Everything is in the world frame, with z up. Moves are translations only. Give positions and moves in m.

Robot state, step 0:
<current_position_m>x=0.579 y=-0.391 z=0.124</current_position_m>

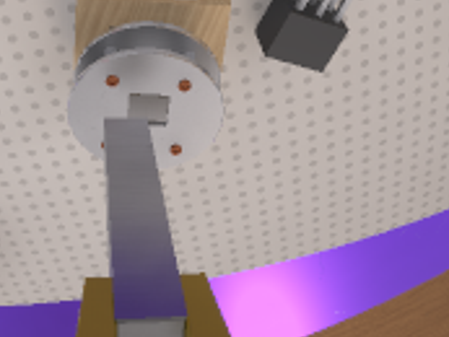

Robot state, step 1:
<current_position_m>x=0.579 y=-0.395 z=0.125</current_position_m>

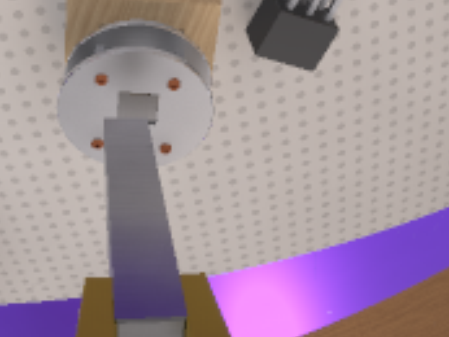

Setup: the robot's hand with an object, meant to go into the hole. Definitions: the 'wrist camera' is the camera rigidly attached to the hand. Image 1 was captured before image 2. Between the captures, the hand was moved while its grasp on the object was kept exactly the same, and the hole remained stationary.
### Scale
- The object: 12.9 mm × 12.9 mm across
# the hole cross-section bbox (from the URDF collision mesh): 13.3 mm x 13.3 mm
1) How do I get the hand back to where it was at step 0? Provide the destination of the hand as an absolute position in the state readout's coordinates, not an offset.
x=0.579 y=-0.391 z=0.124

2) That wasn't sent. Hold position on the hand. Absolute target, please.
x=0.579 y=-0.395 z=0.125
